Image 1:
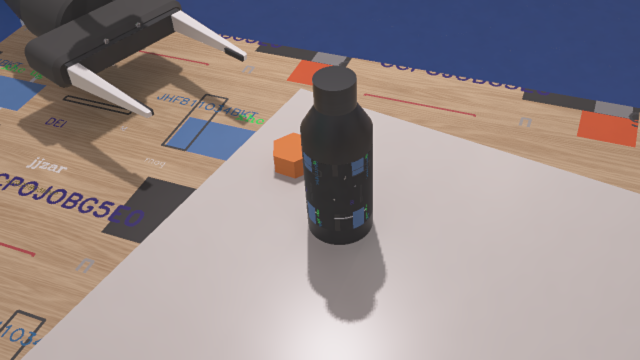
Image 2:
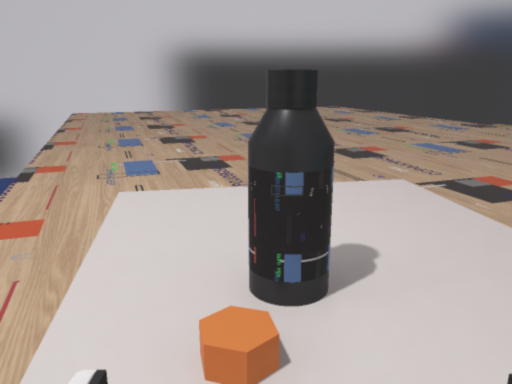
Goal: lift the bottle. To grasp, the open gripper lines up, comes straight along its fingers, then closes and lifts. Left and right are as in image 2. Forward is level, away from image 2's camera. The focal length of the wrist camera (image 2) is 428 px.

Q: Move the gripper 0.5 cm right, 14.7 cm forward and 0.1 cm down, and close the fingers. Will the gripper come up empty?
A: No.
